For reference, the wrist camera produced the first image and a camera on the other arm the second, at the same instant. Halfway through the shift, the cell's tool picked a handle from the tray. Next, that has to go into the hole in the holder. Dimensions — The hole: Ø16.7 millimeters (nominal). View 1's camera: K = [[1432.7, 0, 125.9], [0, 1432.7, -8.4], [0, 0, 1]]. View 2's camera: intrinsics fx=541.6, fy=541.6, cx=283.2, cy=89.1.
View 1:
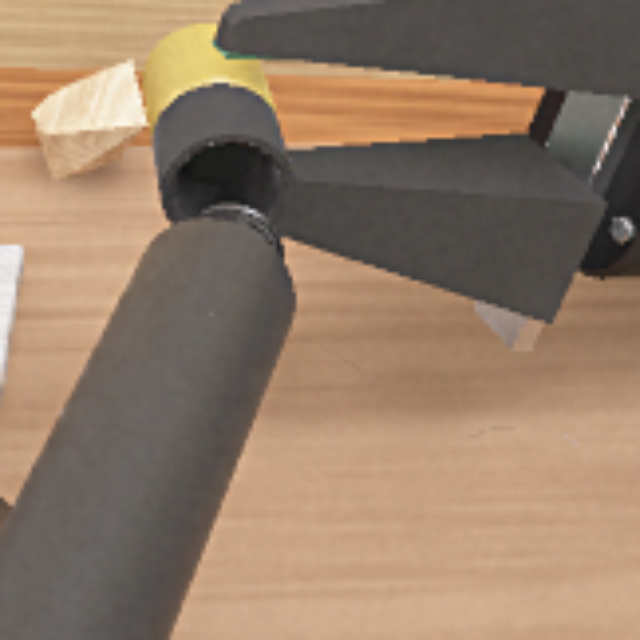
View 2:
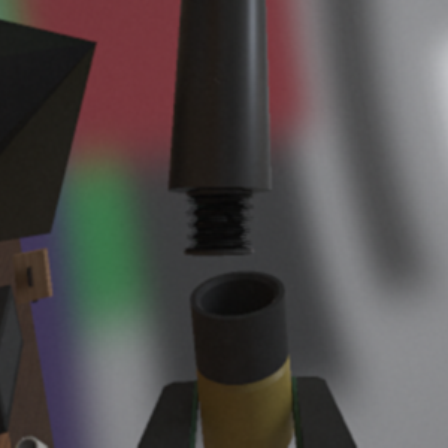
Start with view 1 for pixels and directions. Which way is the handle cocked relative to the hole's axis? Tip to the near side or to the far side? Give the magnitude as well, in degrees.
far side, 15°
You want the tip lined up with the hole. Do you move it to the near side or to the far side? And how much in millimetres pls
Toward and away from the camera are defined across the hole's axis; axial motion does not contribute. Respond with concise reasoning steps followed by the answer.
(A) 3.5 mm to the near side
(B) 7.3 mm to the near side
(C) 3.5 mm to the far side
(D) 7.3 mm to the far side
View 1: tip at [235, 248], hole at [227, 191]
View 2: tip at [218, 254], hole at [237, 293]
Let g be the gap along the axis, d the offset away from view 1's camera, and s the offset to the right in view 1
s ≈ -0.8 mm
In view 1 it looks 8.7 mm out along the axis: 0.6 g + 0.8 d = 8.7
In view 2 it looks 8.4 mm out along the axis: 0.89 g - 0.2 d - 0.42 s = 8.4
Solving: g = 9.8 mm, d = 3.5 mm
=> A
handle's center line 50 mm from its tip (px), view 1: [149, 438]
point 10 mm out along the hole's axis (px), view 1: [236, 230]
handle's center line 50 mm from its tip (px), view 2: [223, 40]
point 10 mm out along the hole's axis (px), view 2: [234, 250]
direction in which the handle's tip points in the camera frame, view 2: [0.01, 0.97, -0.26]
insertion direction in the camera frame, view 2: [0.06, 0.99, 0.13]
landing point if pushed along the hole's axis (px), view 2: [222, 296]
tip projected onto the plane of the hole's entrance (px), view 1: [226, 209]
